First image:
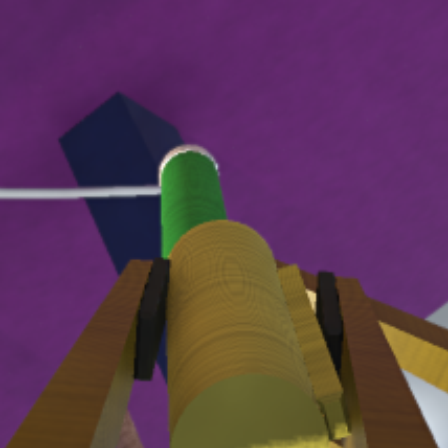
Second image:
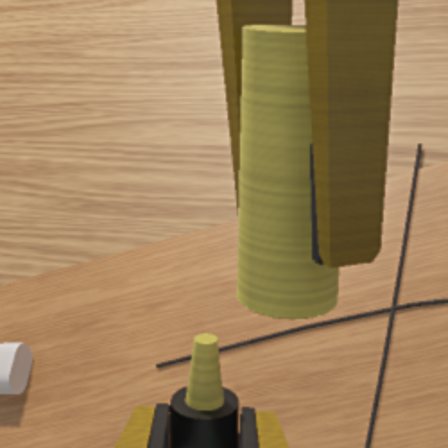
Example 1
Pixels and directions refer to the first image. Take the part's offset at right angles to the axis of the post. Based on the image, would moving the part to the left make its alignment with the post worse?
No

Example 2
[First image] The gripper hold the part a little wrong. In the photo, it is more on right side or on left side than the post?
Right side

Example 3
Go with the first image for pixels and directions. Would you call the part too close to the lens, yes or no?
Yes

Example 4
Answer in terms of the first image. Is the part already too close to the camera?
Yes

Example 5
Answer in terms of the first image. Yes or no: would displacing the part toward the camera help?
No
